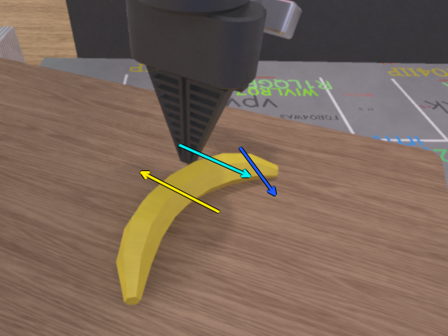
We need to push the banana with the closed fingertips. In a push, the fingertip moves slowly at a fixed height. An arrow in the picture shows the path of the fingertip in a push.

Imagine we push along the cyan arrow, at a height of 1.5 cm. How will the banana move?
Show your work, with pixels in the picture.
The push goes from (180, 145) to (249, 175).
In the picture, it goes mostly right.
The center of mass is at (186, 198).
The push's line passes above the center of mass.
Pushing right, above the center of mass, turns it clockwise.
Answer: It slides, and turns clockwise by about 25° (seen from above).
